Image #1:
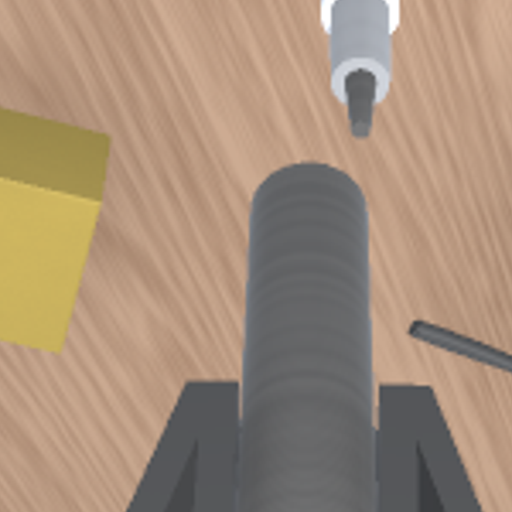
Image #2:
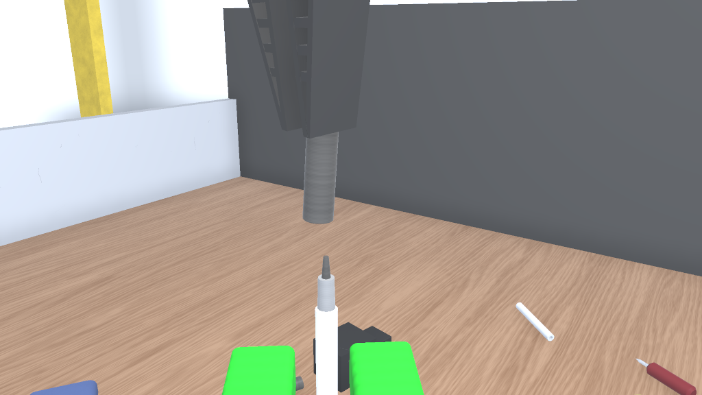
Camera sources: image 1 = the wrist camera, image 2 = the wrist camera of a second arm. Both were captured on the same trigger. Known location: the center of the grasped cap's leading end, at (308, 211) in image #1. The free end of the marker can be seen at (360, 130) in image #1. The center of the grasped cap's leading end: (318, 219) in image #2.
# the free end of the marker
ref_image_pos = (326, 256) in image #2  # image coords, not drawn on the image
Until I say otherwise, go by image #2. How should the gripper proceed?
Tilt the grasped cap's back end 3° left, pivoting on its leading end. Move the grasped cap 2 mm right and 4 mm to the near side. Then guide it straight on.
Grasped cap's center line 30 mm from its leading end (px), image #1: (306, 442)
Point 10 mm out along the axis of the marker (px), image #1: (361, 199)
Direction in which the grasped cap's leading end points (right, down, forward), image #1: [0.01, -0.70, 0.71]
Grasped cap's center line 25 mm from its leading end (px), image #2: (321, 143)
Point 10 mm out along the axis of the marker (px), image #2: (325, 227)
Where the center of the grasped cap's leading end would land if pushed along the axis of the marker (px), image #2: (318, 252)
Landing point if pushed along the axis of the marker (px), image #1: (310, 130)
